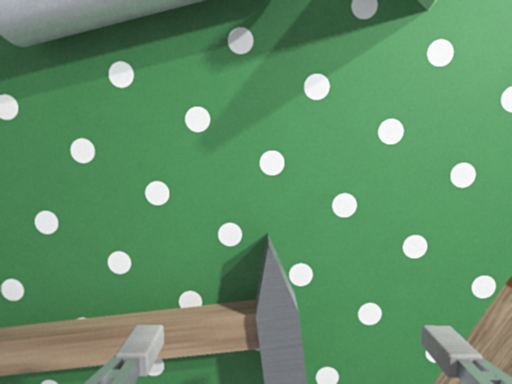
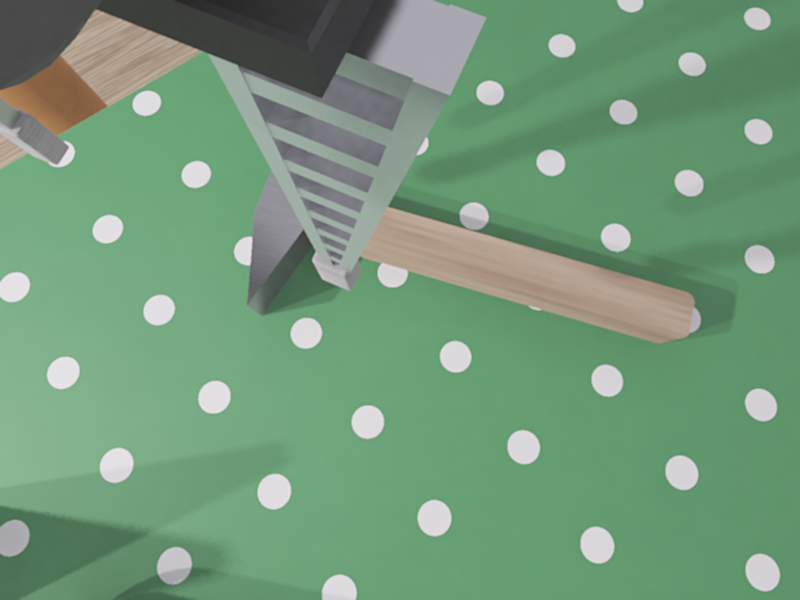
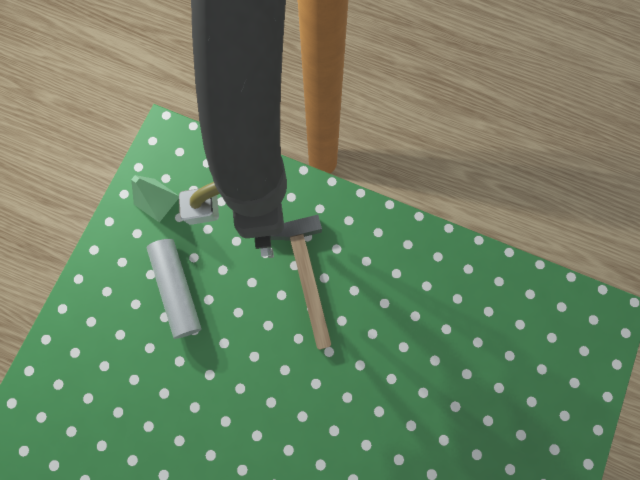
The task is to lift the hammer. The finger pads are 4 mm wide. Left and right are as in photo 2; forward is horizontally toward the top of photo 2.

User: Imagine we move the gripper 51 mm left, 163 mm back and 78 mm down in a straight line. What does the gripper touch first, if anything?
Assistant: The steel rod
